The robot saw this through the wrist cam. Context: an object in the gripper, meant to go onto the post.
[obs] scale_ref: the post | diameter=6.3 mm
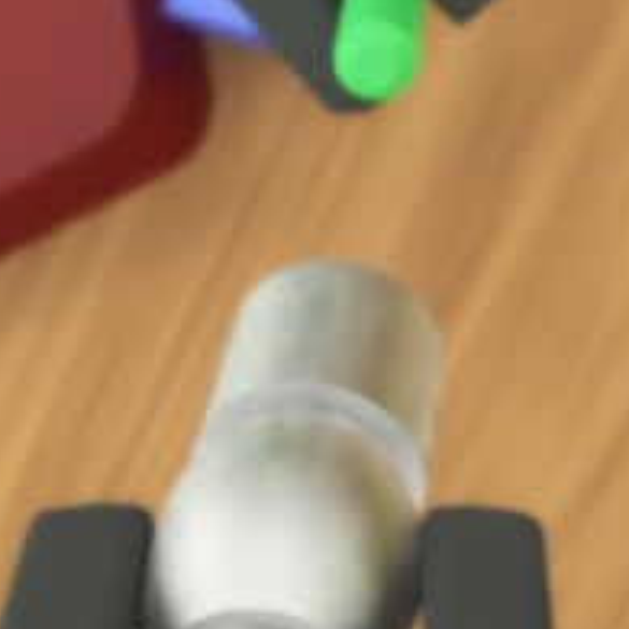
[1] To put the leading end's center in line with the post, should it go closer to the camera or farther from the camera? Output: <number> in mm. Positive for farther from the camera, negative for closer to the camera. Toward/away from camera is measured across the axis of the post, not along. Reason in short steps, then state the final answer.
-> Leading end at (338, 349), post at (375, 67)
Gap along the axis ≈ 26.2 mm
Pushed straight on, it lands at (363, 174)
Its miss has a component of 107.6 px farther from the camera
Scale that way ≈ 12.04 px/mm
Offset = 107.6 / 12.04 = 8.9 mm
Answer: -8.9

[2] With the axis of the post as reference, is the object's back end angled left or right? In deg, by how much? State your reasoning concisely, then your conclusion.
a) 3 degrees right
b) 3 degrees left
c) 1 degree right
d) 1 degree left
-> Leading end at (338, 349)
20 mm back along its center line: (294, 537)
If it were straight, that would be at (311, 533)
The difference has a component of 16.2 px left
At about 17.72 px/mm, that's 16.2 / 17.72 = 0.9 mm
Its back end leans asin(0.9 / 20) = 3° that way, so its leading end points right
Answer: b

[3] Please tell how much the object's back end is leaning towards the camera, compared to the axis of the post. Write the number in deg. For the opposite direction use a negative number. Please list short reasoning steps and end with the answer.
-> If it were straight, the object would be seen about 32° from end-on
It's seen about 33° from end-on
Its back end leans 33 - 32 = 1° farther from the camera, so its leading end points closer to the camera
Answer: -1

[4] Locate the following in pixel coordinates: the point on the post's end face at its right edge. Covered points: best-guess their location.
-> (397, 71)

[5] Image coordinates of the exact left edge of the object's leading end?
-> (235, 332)

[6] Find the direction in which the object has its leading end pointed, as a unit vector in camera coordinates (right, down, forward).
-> [0.11, -0.55, 0.83]

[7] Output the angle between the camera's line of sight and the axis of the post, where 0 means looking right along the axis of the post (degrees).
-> 23

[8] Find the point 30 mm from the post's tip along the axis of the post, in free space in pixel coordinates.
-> (346, 258)

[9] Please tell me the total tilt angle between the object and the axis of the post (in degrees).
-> 3
